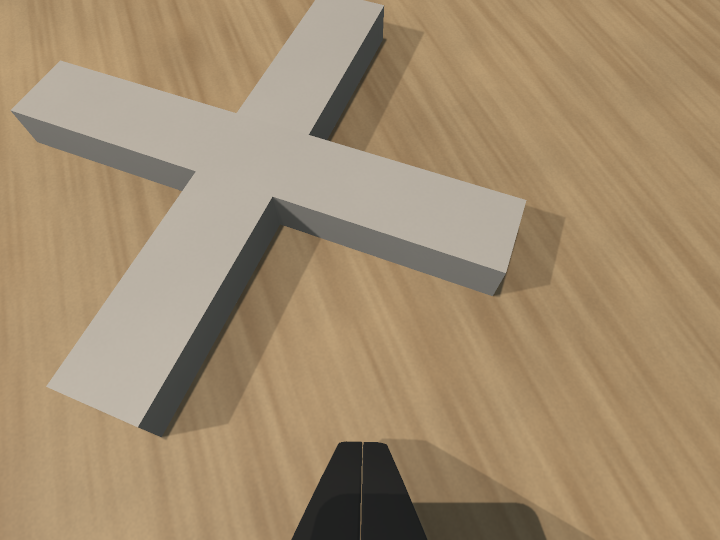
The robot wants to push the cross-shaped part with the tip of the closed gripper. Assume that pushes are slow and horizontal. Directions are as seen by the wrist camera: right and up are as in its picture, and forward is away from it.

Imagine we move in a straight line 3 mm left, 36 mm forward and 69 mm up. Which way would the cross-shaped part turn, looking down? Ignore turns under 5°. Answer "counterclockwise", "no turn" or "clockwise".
counterclockwise
